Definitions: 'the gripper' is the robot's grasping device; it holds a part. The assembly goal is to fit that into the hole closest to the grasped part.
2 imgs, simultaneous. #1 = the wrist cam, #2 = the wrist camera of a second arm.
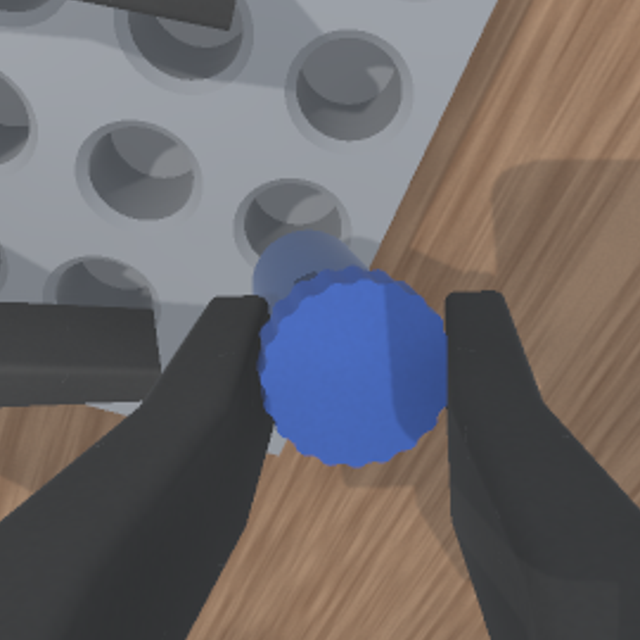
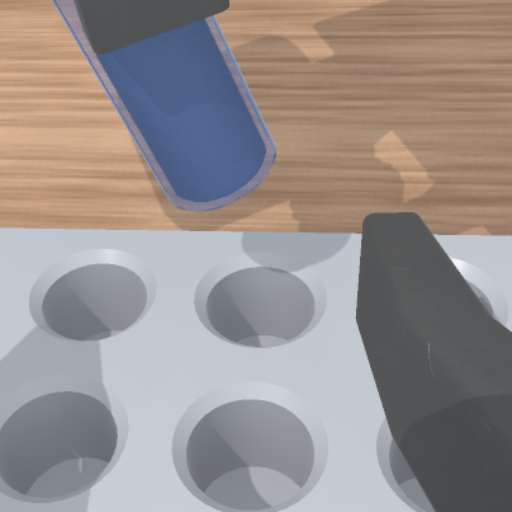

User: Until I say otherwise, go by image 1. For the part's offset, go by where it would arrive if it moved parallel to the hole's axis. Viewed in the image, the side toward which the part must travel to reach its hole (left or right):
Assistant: Left

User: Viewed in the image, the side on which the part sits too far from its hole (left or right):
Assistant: Right

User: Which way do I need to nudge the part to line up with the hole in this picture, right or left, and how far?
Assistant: Left, 3.0 mm

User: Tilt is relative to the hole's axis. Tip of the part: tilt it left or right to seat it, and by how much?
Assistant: Right by 7.7°

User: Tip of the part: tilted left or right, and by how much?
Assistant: Left by 7.7°

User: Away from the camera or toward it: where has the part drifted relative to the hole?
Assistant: Toward it

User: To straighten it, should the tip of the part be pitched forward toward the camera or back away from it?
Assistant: The tip should be pitched forward toward the camera.
